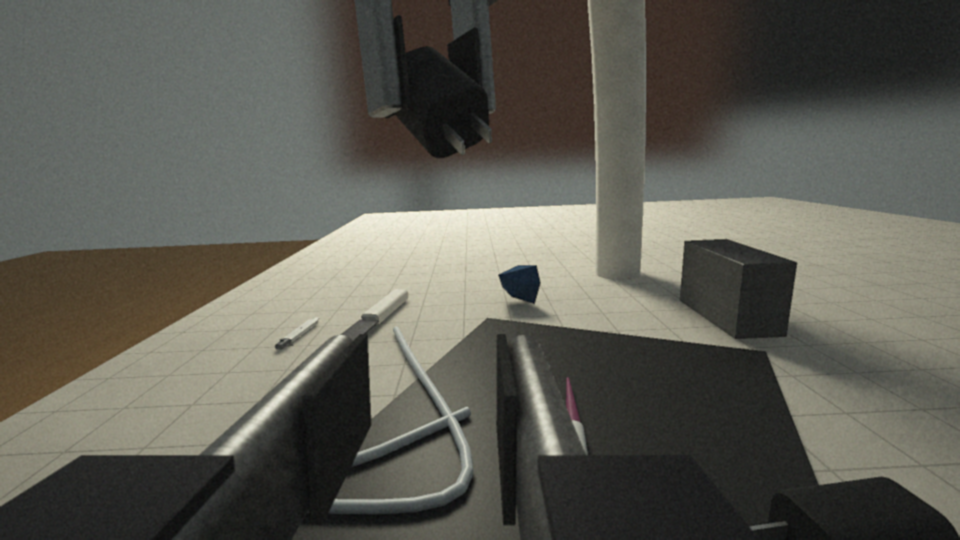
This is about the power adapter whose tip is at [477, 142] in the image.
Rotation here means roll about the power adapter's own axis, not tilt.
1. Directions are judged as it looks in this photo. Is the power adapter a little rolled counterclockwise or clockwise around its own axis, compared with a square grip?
Counterclockwise

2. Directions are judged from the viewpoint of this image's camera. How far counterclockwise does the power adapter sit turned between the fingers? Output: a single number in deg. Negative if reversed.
23

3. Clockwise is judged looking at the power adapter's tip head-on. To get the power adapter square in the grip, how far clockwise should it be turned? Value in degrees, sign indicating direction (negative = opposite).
23
